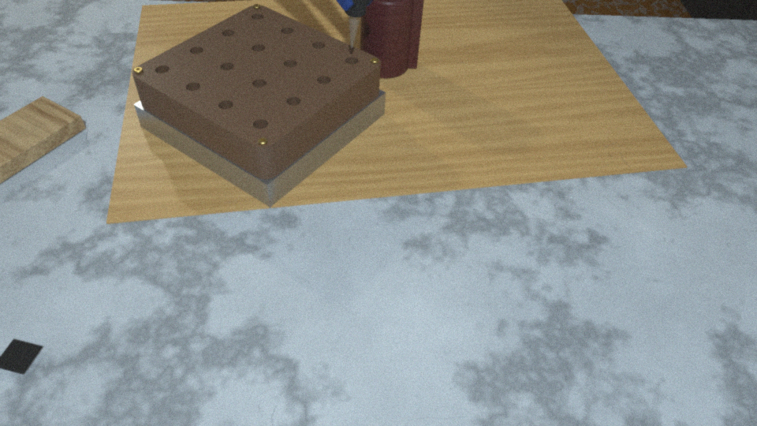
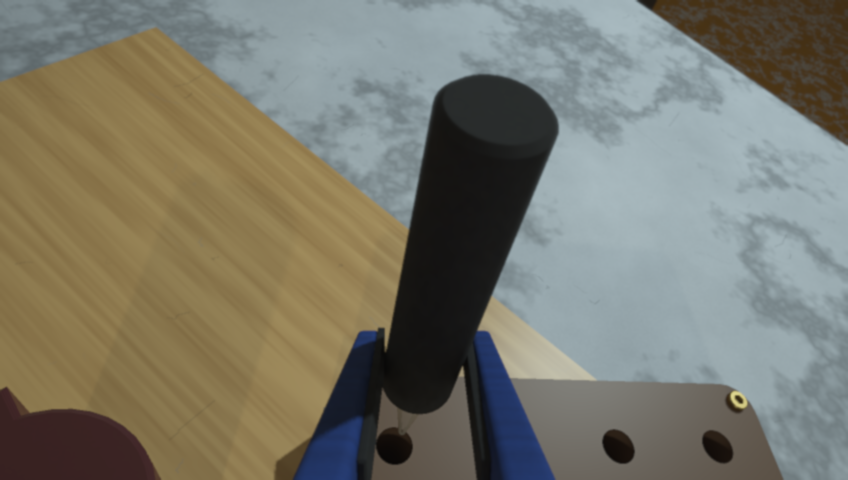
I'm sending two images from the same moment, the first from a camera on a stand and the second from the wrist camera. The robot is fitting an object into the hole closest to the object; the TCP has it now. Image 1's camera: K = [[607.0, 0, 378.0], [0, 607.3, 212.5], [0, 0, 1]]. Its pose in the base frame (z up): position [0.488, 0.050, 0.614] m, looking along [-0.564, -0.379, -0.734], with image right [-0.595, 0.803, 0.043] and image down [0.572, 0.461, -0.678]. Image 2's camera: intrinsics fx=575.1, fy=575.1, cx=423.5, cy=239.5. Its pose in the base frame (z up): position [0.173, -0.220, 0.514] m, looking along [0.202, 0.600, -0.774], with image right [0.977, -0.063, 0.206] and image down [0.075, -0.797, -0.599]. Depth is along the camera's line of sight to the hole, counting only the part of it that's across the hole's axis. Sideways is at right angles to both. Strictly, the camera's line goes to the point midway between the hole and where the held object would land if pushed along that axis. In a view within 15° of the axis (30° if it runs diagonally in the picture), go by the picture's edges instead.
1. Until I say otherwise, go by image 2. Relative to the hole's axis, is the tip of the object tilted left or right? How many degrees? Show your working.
Tip at (402, 431)
50 mm back along its center line: (436, 315)
If it were straight, that would be at (456, 326)
The difference has a component of 22.7 px left
At about 6.13 px/mm, that's 22.7 / 6.13 = 3.7 mm
Its tail end leans asin(3.7 / 50) = 4° that way, so its tip points right
So: right, 4°
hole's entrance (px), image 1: (351, 60)
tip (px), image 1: (351, 47)
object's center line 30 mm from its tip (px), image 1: (355, 6)
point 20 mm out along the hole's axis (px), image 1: (352, 35)
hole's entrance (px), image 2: (394, 445)
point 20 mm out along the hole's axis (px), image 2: (409, 416)
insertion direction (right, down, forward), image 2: [-0.21, 0.60, 0.77]
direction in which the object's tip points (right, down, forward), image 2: [-0.14, 0.63, 0.76]
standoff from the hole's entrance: 10.6 mm
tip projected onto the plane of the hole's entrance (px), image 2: (394, 446)
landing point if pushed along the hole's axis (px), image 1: (351, 60)
